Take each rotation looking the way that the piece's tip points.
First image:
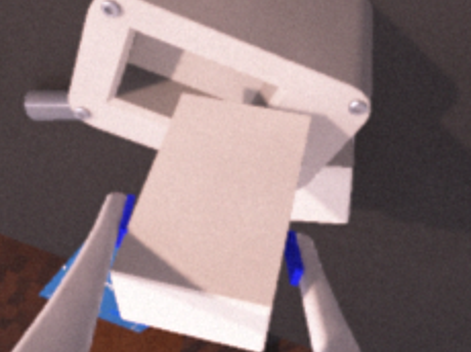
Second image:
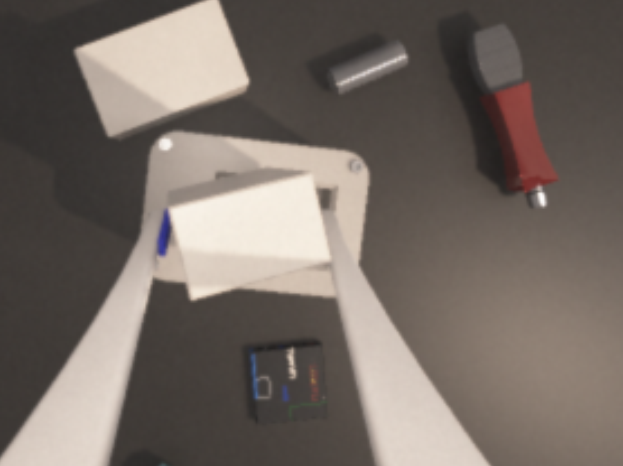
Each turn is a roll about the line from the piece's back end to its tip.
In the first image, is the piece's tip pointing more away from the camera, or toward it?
away
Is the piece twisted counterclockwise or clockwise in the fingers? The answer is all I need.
counterclockwise
